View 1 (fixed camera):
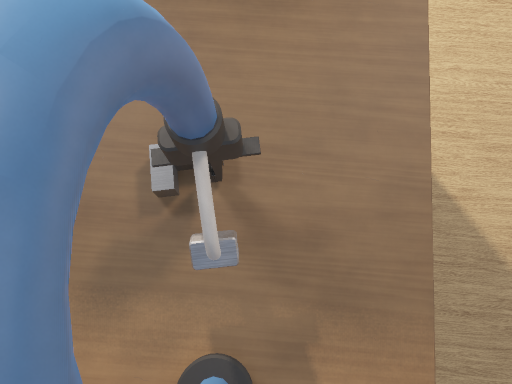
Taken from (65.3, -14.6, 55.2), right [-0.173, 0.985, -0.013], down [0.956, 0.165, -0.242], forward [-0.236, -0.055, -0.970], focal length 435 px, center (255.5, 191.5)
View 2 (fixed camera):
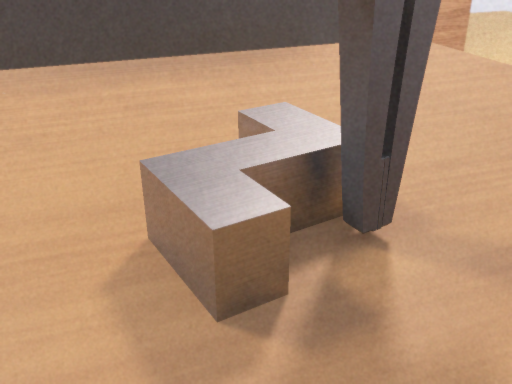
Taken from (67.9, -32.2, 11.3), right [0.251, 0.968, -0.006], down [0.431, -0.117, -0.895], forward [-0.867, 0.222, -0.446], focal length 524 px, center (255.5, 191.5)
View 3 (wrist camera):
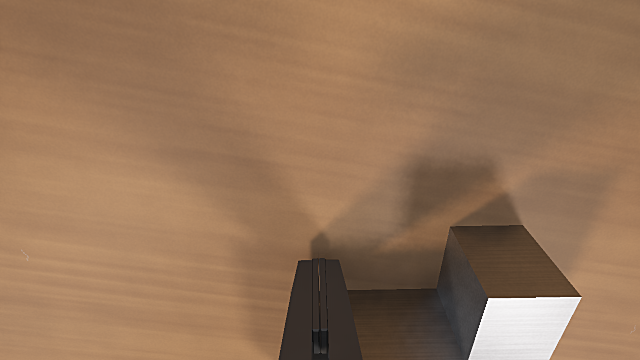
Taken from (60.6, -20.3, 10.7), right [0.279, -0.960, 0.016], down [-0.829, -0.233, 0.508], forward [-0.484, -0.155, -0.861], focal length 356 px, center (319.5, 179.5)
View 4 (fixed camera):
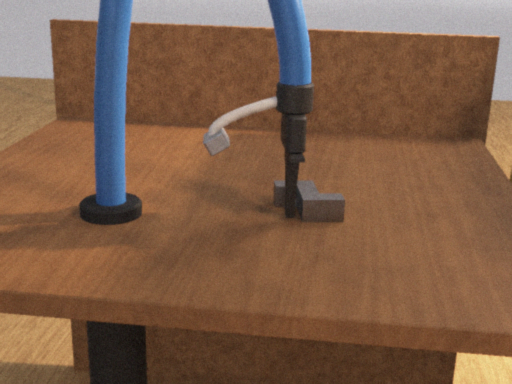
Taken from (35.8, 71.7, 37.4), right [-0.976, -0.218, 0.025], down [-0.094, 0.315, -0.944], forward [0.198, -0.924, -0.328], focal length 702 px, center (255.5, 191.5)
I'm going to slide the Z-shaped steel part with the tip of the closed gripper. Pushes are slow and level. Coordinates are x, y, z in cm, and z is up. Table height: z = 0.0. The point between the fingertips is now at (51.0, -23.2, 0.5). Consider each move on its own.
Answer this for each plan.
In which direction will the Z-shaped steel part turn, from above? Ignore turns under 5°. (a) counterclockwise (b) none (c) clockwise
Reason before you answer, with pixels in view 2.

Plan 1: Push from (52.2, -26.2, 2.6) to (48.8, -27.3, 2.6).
Center of mass: (258, 187)
Path: (309, 199) to (255, 165)
The line of the push goes through the center of mass.
That leaves almost no lever to turn it.
Answer: b

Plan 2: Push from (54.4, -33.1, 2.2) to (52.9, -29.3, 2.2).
Center of mass: (258, 187)
Path: (111, 274) to (230, 231)
Looking along the push, its line passes 3.0 cm right of the center of mass.
Pushing on the right turns it counterclockwise.
Answer: a

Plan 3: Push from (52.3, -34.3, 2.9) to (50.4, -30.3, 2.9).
Center of mass: (258, 187)
Path: (72, 223) to (188, 184)
Looking along the push, its line passes 0.1 cm left of the center of mass.
That leaves almost no lever to turn it.
Answer: b

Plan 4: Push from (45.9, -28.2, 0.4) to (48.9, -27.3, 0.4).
Center of mass: (258, 187)
Path: (221, 186) to (256, 214)
Looking along the push, its line passes 0.1 cm right of the center of mass.
That leaves almost no lever to turn it.
Answer: b

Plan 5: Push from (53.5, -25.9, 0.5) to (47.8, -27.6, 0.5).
Center of mass: (258, 187)
Path: (329, 269) to (244, 202)
The line of the push goes through the center of mass.
That leaves almost no lever to turn it.
Answer: b

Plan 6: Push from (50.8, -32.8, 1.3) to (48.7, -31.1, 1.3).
Center of mass: (258, 187)
Path: (122, 236) to (165, 204)
Looking along the push, its line passes 3.1 cm left of the center of mass.
Pushing on the left turns it clockwise.
Answer: c

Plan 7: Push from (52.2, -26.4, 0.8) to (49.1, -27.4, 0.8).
Center of mass: (258, 187)
Path: (302, 243) to (256, 208)
Looking along the push, its line passes 0.2 cm left of the center of mass.
That leaves almost no lever to turn it.
Answer: b

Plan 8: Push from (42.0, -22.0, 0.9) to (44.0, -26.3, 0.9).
Center of mass: (258, 187)
Path: (317, 137) to (251, 159)
Looking along the push, its line passes 4.1 cm right of the center of mass.
Pushing on the right turns it counterclockwise.
Answer: a
